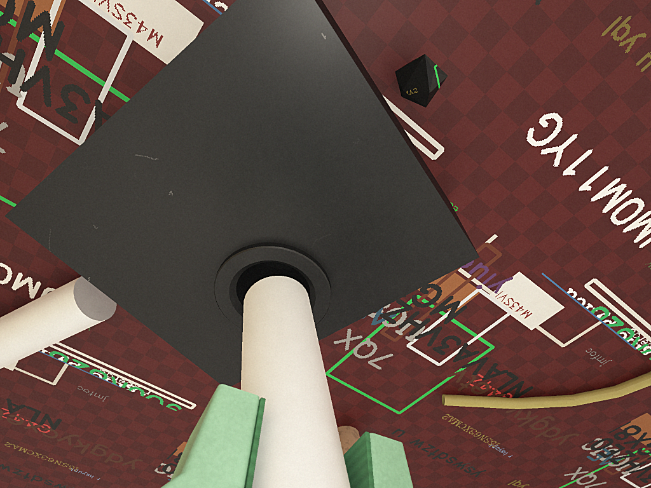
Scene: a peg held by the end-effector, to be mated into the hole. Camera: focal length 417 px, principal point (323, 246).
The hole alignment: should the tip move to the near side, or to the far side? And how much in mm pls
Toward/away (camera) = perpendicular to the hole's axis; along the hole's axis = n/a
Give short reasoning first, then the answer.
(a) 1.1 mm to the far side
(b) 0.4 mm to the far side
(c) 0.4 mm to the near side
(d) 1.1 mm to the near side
Tip at (276, 304), hole at (272, 296)
Gap along the axis ≈ 2.3 mm
Pushed straight in, it lands at (277, 299)
Its miss has a component of 2.6 px to the far side
Scale that way ≈ 2.27 px/mm
Offset = 2.6 / 2.27 = 1.1 mm
=> d
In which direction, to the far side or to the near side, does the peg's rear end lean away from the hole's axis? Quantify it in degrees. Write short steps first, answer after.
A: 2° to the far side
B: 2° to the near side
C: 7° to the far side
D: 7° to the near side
If it were straight, the peg would be seen about 41° from end-on
It's seen about 34° from end-on
Its rear end leans 41 - 34 = 7° to the near side, so its tip points to the far side
=> D
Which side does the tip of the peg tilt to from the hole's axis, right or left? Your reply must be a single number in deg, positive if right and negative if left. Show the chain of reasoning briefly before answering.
Tip at (276, 304)
50 mm back along its center line: (288, 425)
If it were straight, that would be at (253, 442)
The difference has a component of 30.4 px right
At about 4.3 px/mm, that's 30.4 / 4.3 = 7.1 mm
Its rear end leans asin(7.1 / 50) = 8° that way, so its tip points left
=> -8
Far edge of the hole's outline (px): (267, 323)
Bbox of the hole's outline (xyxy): [235, 265, 309, 323]
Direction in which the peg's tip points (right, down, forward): [-0.15, -0.44, 0.89]
